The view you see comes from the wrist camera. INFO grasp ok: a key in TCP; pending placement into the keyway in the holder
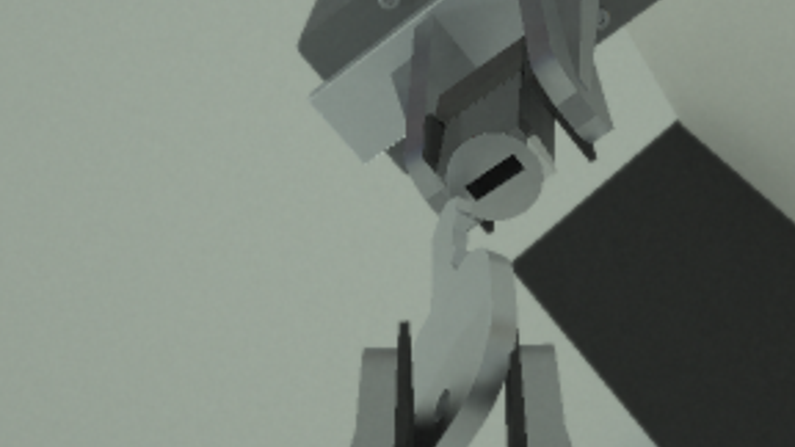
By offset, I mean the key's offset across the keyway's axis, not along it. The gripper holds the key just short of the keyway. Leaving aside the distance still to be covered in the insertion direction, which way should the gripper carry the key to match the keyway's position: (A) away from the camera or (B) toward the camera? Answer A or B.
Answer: B
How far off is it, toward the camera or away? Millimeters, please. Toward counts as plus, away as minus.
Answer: -5.0 mm
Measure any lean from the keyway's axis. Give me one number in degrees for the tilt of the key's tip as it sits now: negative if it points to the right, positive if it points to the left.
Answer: +5°
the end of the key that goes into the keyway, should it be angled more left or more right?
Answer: right
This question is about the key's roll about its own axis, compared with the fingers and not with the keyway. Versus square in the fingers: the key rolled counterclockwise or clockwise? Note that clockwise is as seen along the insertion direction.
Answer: Clockwise
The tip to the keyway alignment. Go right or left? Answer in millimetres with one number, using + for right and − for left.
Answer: 5.8
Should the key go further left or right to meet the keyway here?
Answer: right
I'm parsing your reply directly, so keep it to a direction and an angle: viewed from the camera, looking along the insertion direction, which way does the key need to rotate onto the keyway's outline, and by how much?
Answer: clockwise 25°
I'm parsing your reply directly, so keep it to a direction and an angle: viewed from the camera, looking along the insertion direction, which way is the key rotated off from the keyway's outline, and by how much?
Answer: counterclockwise 25°
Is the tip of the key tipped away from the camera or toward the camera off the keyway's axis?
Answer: Toward
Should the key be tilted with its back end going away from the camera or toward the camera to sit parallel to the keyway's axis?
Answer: Toward
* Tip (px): (451, 209)
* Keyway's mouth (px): (494, 177)
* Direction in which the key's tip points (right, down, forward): [-0.01, -0.50, 0.86]
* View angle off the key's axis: 34 degrees
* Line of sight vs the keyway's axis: 26 degrees
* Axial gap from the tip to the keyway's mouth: 2.4 mm
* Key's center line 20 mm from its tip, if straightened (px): (440, 278)
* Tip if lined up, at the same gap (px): (493, 184)
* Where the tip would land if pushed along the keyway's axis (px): (452, 202)
